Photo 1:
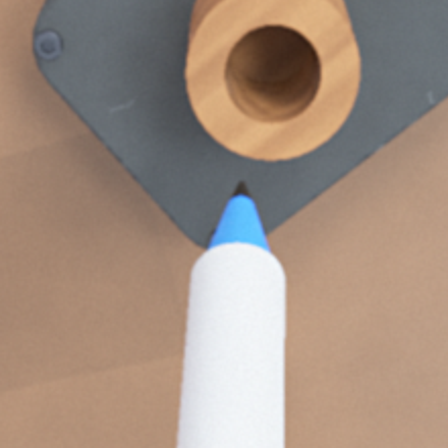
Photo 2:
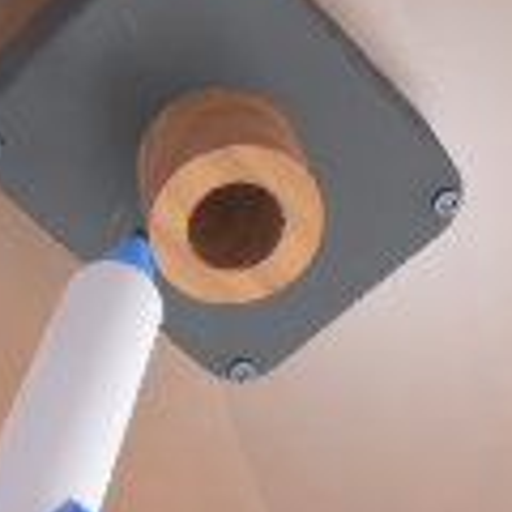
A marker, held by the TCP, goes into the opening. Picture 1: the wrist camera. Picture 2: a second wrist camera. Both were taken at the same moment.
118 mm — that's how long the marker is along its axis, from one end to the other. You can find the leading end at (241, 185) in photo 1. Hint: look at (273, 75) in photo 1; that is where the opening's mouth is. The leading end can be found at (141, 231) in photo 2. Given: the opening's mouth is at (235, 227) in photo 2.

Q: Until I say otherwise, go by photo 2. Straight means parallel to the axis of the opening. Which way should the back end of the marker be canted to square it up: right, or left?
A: It should be canted right.
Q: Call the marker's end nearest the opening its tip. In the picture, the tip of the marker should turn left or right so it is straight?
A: left
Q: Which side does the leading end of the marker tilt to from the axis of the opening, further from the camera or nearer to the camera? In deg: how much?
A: further, 4°
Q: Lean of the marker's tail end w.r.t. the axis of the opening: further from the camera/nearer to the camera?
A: nearer
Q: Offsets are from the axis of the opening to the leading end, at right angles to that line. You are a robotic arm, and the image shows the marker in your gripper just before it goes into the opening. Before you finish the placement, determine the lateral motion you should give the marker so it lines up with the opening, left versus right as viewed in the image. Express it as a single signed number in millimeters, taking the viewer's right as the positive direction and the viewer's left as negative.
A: +15.1 mm
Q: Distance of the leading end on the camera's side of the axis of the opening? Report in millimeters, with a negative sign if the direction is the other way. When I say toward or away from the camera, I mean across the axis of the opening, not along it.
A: 7.9
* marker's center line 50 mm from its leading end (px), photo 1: (232, 389)
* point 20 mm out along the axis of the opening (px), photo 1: (276, 113)
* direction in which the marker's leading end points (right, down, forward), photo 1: [0.03, -0.76, 0.64]
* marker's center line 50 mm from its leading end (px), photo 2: (79, 391)
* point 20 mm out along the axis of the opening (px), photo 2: (253, 284)
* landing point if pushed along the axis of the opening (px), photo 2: (137, 210)
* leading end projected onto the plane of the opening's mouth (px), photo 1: (241, 168)
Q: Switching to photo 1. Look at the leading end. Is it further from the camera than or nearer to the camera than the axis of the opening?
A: further
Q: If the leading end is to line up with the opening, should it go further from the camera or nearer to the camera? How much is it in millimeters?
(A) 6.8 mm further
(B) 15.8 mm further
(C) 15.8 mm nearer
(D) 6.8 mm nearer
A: C
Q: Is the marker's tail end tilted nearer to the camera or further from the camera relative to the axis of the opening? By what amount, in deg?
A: further, 14°
